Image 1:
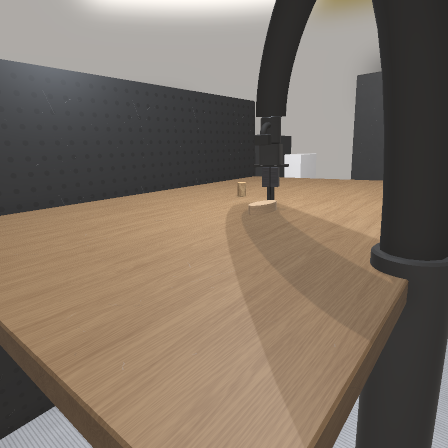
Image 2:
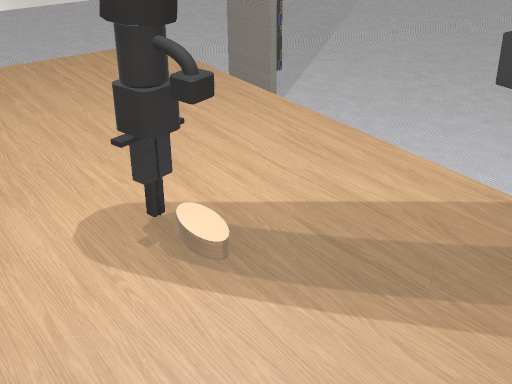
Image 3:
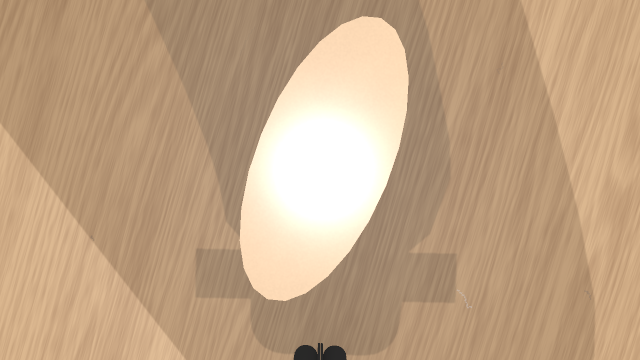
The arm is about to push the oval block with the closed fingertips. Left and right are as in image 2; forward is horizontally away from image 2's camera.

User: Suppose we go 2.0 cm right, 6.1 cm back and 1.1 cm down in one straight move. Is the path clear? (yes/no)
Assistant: no
